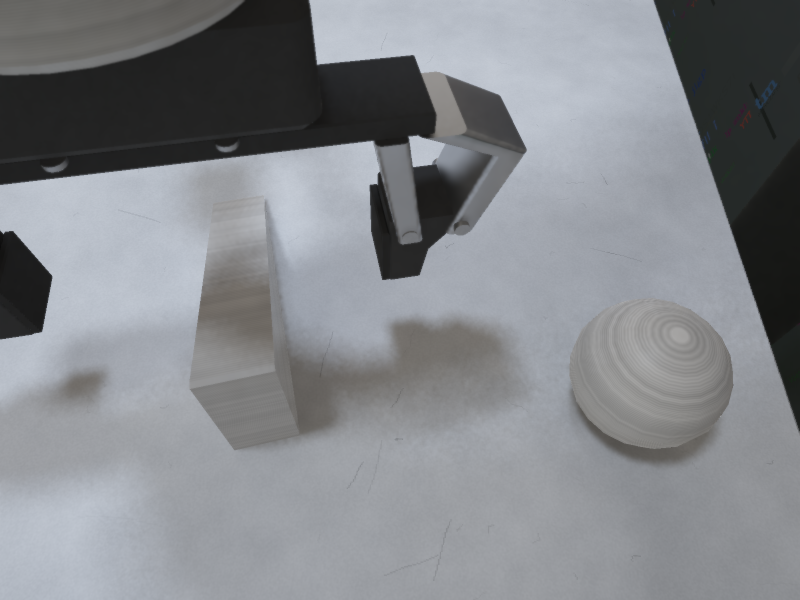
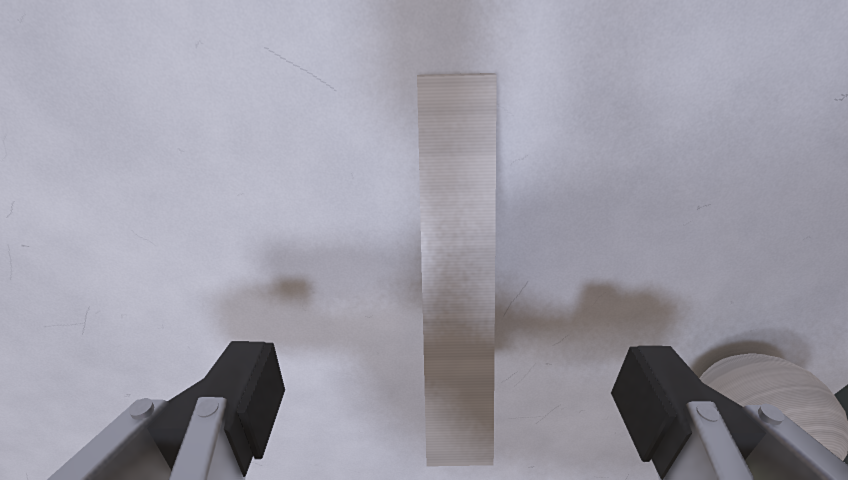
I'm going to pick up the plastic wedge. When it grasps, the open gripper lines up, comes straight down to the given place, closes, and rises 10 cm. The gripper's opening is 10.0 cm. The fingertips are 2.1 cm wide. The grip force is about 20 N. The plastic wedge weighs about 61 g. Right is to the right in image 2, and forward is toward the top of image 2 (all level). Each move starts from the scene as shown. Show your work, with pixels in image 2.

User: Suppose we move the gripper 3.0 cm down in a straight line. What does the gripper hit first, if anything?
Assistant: Path of the gripper's tip: (450, 368) to (445, 300)
Height above the table: 4.2 cm to 1.2 cm
Nothing is in the way.
Answer: Nothing

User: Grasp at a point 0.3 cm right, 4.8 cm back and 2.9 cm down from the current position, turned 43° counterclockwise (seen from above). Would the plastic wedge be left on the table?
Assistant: Open fingertips: (366, 438) and (550, 333)
Their height above the table: 1.4 cm
Way in: clear.
The fingers overlap it by 3.6 cm from their tips.
They meet a corner or a slope.
That's too steep for friction to hold.
Answer: Yes

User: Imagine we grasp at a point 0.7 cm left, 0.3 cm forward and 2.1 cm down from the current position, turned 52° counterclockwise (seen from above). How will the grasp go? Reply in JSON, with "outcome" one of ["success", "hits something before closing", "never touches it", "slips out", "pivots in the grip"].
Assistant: Open fingertips: (344, 387) and (539, 209)
Their height above the table: 2.1 cm
Way in: clear.
The fingers overlap it by 1.9 cm from their tips.
They meet a corner or a slope.
That's too steep for friction to hold.
Answer: {"outcome": "slips out"}
